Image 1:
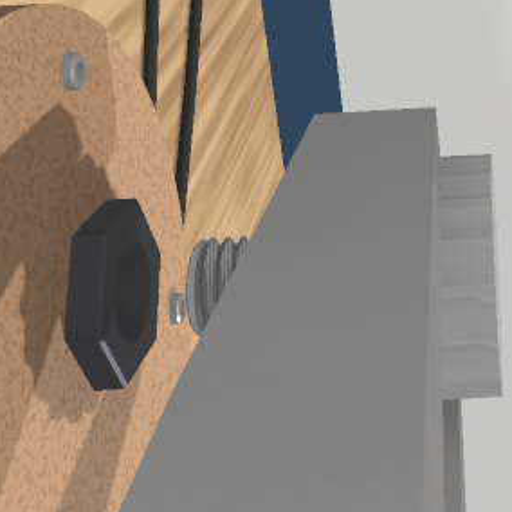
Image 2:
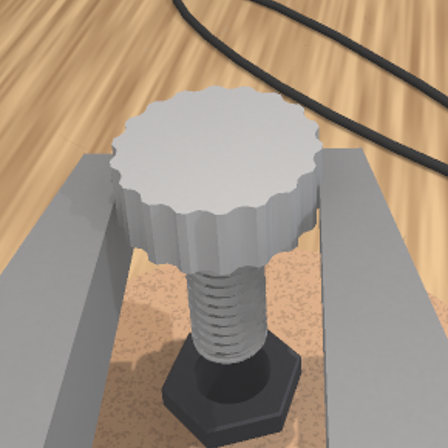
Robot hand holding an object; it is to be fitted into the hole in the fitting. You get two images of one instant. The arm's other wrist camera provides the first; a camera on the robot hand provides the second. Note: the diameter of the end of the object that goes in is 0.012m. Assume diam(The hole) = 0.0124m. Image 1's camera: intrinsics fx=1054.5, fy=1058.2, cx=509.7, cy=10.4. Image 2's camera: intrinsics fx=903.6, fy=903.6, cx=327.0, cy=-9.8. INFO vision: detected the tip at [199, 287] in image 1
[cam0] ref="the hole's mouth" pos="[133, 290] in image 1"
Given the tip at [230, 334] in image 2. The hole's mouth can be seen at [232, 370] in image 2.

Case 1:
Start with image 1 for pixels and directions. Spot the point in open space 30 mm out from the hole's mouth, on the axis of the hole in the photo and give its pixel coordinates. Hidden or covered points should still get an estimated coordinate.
[377, 276]
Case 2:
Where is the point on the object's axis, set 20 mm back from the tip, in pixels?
[362, 278]
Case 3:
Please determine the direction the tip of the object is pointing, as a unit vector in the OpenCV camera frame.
[-1.00, 0.05, -0.01]
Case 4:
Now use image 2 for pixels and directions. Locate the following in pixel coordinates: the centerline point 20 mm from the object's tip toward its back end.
[223, 236]
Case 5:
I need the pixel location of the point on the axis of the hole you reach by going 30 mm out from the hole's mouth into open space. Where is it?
[221, 225]
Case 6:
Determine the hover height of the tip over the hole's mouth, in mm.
8.1
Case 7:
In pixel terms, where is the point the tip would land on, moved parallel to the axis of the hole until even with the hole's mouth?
[232, 370]
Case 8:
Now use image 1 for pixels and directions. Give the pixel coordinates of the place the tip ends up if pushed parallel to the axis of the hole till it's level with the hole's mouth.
[133, 291]
